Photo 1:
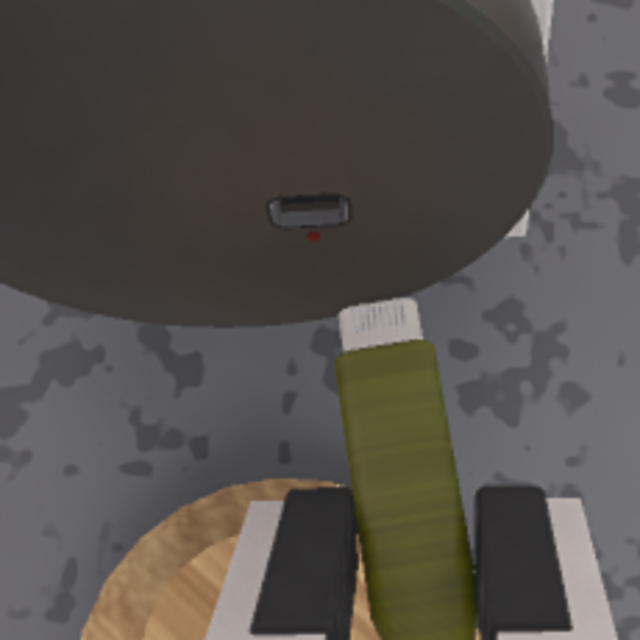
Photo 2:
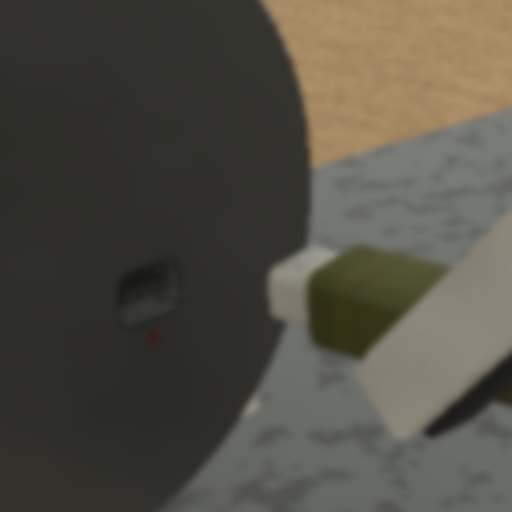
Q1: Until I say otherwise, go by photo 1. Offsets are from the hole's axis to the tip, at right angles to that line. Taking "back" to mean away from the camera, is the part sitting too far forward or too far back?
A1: too far forward

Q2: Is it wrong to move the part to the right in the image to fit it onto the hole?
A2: Yes

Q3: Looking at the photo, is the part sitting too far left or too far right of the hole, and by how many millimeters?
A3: Too far right, 8.9 mm

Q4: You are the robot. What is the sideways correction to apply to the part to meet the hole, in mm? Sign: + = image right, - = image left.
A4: -8.9 mm

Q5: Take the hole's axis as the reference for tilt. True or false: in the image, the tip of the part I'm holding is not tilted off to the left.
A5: False
